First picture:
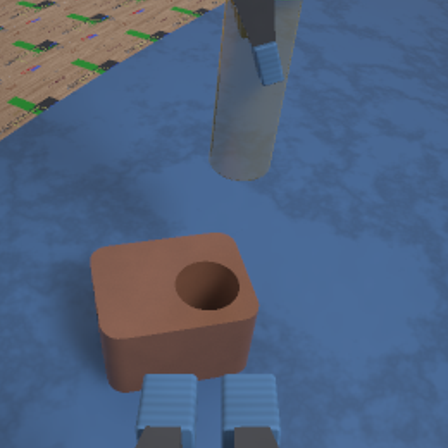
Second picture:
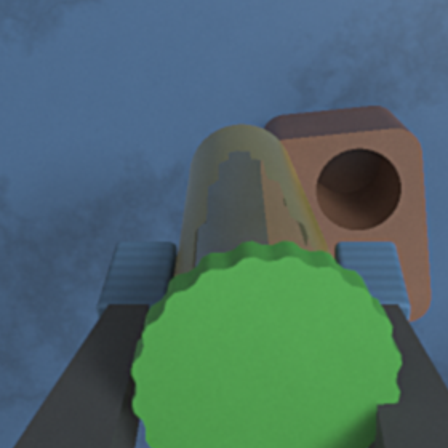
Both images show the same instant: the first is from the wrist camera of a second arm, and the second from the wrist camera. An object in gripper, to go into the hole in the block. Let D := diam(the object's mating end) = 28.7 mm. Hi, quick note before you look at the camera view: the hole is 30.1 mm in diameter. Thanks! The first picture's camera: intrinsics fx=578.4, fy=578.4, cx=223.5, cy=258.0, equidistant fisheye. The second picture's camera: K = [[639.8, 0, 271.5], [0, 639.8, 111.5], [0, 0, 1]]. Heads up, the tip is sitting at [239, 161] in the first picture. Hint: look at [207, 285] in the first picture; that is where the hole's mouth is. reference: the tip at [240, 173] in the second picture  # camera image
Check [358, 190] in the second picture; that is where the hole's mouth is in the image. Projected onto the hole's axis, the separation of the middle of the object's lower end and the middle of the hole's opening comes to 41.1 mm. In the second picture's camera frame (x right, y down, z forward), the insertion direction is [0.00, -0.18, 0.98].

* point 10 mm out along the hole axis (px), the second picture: [362, 199]
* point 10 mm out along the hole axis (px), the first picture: [208, 270]

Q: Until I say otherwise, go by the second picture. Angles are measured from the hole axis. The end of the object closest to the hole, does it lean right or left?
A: It leans left.

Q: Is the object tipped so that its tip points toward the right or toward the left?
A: Its tip points toward the left.

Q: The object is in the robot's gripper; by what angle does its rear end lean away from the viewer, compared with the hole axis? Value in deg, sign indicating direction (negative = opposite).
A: 1
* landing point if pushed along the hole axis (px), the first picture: [231, 225]
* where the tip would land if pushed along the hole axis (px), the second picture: [246, 140]

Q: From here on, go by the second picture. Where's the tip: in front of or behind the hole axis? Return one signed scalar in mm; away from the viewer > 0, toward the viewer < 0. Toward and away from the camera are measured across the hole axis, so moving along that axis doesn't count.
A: -24.7

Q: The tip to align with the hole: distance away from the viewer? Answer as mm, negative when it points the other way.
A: 24.7

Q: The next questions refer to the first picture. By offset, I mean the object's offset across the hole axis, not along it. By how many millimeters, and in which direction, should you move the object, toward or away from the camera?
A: 42.3 mm toward the camera
